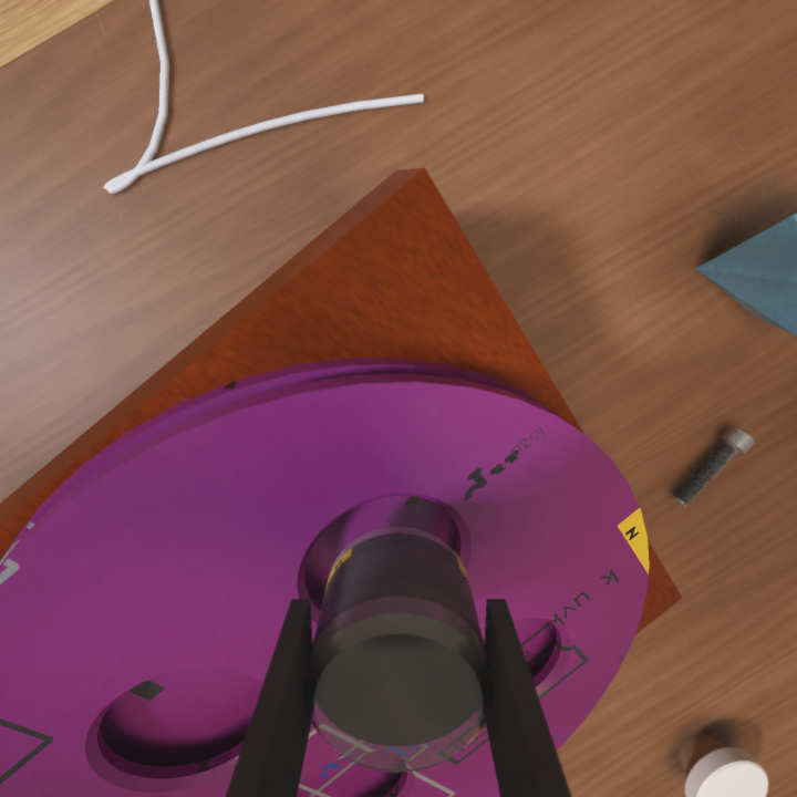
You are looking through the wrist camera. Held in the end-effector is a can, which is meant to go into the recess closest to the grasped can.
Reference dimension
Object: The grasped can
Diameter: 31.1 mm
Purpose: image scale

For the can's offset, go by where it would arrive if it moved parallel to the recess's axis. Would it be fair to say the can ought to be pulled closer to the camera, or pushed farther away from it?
pushed

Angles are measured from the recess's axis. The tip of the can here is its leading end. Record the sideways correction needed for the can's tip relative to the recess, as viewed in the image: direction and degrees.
Left, 13°

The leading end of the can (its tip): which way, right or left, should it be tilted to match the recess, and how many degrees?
Left, 13°

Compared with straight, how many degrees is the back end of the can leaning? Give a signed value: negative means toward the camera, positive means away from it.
-15°

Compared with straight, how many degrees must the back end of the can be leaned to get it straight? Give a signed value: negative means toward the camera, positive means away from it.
+15°
